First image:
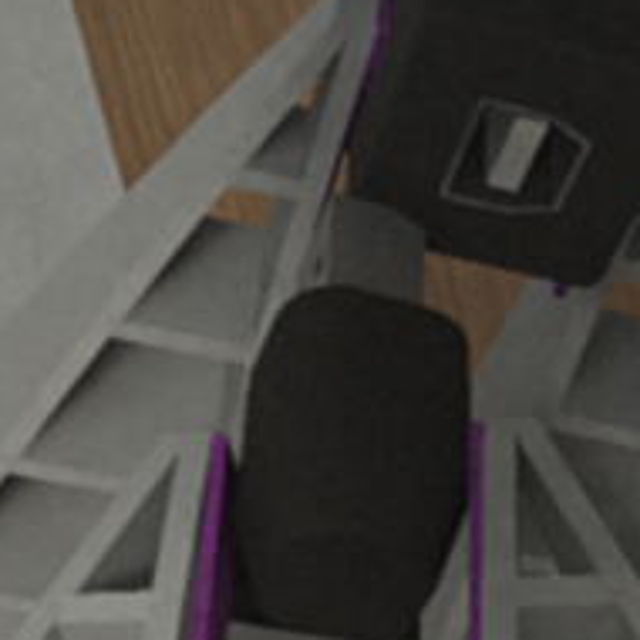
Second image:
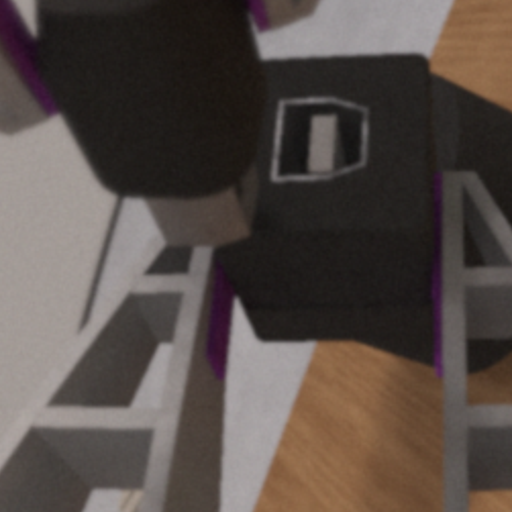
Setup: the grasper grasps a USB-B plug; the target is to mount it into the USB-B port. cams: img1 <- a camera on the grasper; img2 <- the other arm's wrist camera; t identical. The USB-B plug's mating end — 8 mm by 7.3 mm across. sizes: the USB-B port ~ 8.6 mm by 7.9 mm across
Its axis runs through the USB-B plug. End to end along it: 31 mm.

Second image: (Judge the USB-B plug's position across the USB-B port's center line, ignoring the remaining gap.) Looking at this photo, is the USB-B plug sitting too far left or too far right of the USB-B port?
It's sitting too far left.
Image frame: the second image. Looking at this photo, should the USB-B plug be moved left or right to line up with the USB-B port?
It should be moved right.
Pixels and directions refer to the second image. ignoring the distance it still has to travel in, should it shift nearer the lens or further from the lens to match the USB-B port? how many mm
further from the lens, 5.5 mm
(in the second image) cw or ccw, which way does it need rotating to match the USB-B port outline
ccw
